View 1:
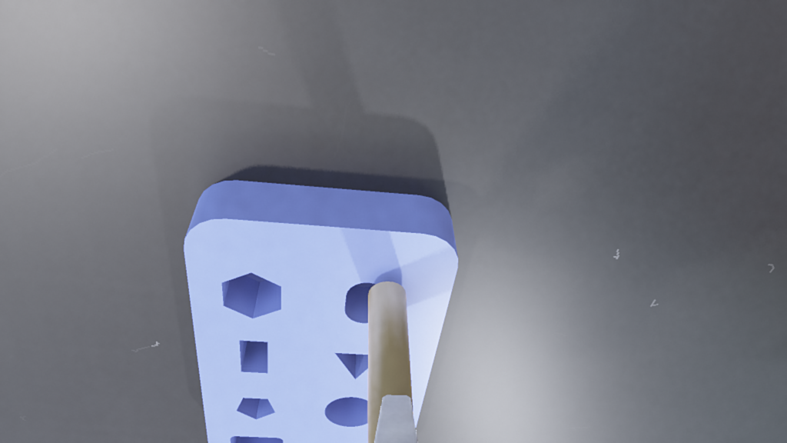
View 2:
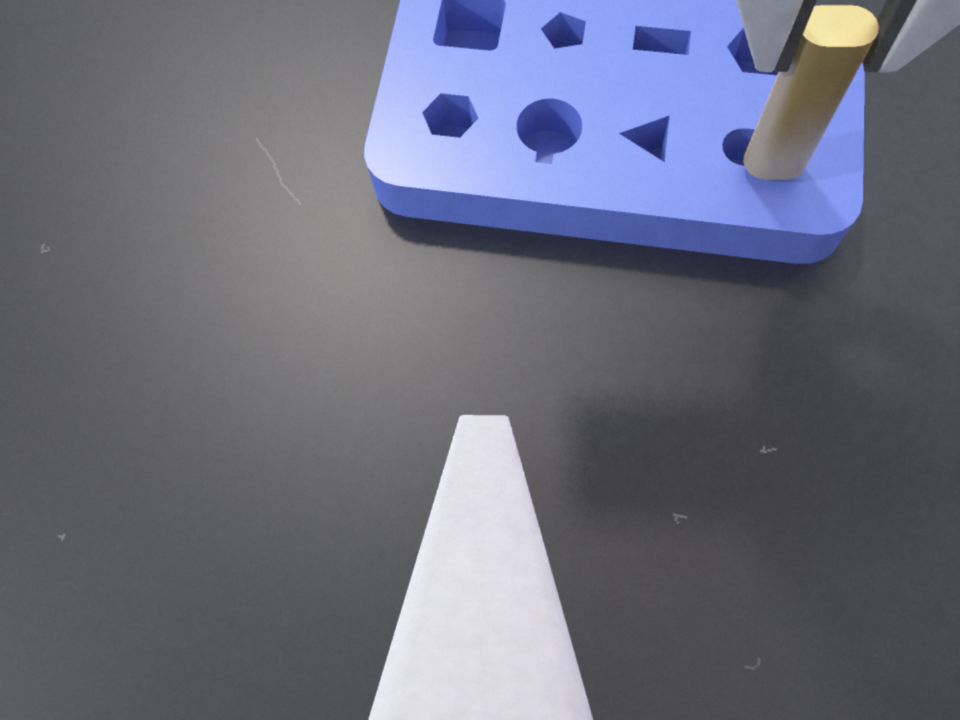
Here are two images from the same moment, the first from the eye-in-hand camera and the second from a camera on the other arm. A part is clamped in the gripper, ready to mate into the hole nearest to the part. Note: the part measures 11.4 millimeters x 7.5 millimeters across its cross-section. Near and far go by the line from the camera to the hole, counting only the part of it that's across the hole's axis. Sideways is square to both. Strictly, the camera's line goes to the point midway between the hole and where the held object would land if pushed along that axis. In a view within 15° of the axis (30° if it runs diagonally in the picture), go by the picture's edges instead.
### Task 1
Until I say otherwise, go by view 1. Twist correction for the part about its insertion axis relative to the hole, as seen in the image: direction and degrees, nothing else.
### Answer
clockwise 7°
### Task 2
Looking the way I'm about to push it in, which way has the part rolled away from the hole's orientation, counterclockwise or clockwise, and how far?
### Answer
Counterclockwise, 7°.
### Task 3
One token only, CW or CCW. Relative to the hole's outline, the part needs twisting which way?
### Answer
CW
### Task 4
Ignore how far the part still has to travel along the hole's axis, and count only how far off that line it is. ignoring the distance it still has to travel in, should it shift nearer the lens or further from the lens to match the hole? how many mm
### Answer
further from the lens, 2.9 mm
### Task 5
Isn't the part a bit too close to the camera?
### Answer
Yes
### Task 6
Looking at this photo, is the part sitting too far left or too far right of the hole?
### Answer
It's sitting too far right.
